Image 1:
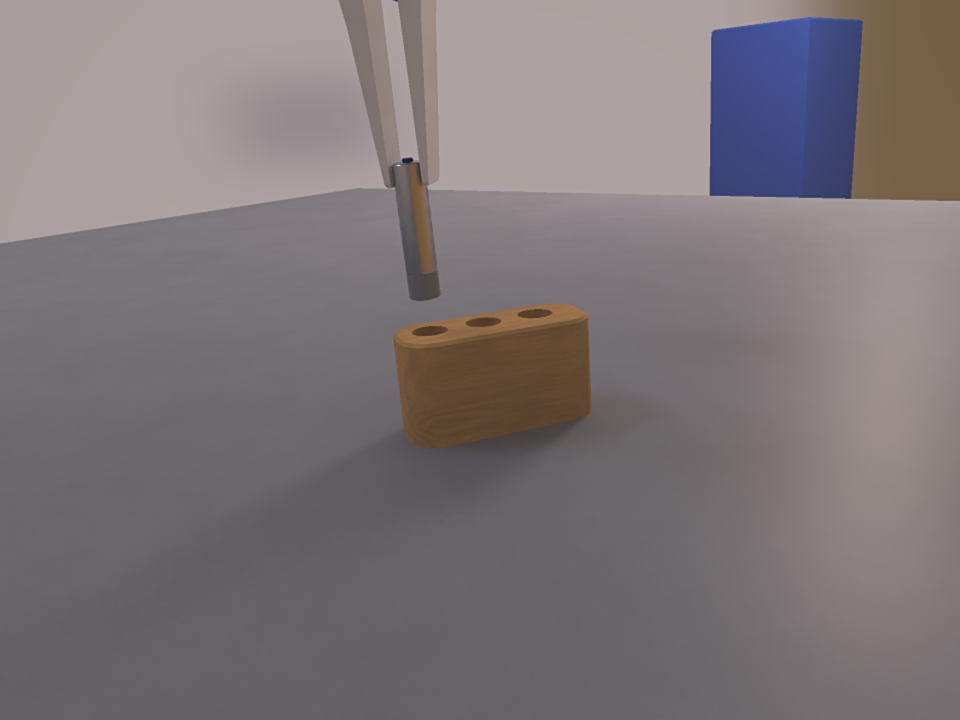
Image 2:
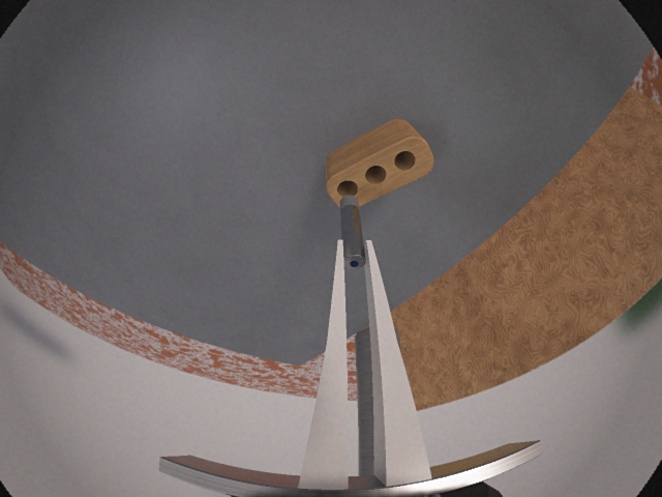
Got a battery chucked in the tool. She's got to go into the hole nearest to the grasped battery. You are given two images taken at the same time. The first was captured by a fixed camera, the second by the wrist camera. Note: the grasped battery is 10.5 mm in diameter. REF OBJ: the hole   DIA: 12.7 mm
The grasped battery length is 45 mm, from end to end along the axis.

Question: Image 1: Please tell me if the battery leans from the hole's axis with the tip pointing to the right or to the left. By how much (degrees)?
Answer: right, 2°
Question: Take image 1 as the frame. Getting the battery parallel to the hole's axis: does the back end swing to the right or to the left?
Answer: right
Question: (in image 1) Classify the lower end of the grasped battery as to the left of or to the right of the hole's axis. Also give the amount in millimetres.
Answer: 0 mm
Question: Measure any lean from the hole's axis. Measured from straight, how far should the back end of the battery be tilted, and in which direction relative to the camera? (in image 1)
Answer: 2°, away from the camera
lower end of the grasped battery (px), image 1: x=425, y=296
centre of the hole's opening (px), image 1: x=429, y=330
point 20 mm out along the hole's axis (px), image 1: x=423, y=273
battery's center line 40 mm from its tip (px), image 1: x=409, y=175
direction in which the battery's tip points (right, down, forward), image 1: [0.10, 0.93, 0.34]
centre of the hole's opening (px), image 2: x=347, y=189
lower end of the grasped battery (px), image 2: x=349, y=202
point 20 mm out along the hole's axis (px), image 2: x=350, y=208
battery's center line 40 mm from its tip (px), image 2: x=353, y=256
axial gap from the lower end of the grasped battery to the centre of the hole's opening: 12 mm
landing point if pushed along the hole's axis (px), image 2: x=347, y=190
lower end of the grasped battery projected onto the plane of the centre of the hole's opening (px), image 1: x=428, y=331
